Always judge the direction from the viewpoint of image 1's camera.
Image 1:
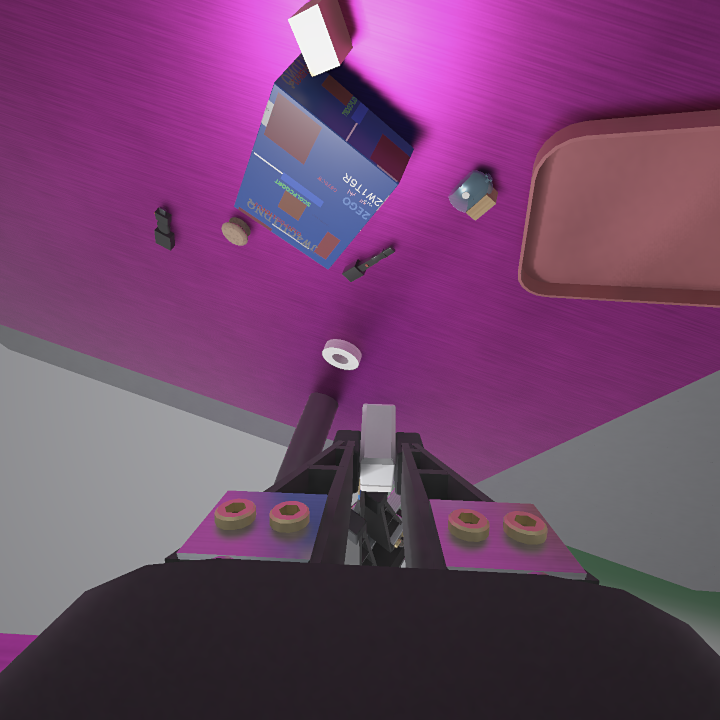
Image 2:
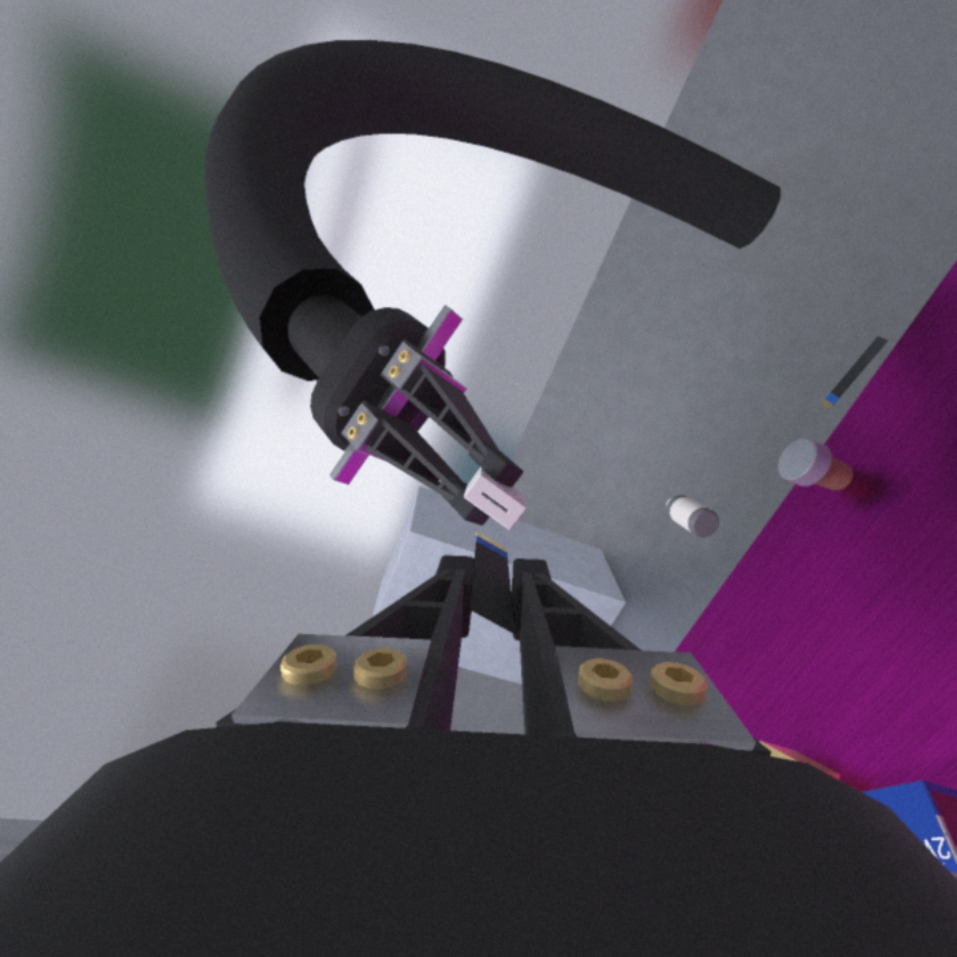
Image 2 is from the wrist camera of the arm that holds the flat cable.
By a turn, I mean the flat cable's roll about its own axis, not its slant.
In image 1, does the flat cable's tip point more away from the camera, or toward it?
Toward
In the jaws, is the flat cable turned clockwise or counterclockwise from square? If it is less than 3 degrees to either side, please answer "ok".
Counterclockwise
